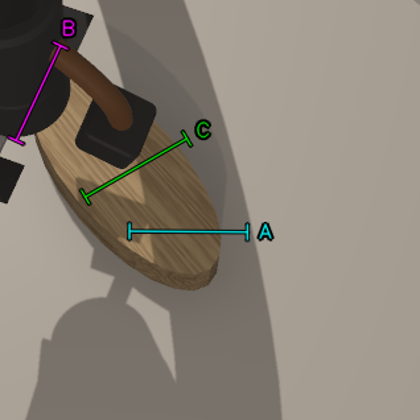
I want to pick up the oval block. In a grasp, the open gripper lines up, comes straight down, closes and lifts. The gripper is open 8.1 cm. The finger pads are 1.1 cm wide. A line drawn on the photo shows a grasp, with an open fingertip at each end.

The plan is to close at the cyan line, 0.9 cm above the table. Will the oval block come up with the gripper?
No.
